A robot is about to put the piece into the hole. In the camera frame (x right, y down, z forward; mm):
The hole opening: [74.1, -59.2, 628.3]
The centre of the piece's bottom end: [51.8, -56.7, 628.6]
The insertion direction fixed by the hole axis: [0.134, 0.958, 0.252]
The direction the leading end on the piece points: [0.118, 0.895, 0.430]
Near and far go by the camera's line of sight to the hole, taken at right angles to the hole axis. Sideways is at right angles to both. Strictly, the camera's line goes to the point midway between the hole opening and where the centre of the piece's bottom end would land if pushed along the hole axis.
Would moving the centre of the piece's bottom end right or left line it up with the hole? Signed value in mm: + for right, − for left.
+22.3
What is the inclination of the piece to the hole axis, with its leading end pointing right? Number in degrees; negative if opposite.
-2
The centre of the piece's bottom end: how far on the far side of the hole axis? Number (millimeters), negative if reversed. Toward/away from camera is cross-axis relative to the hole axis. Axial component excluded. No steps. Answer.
-2.1
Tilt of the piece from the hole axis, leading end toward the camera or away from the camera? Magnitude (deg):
away, 11 deg
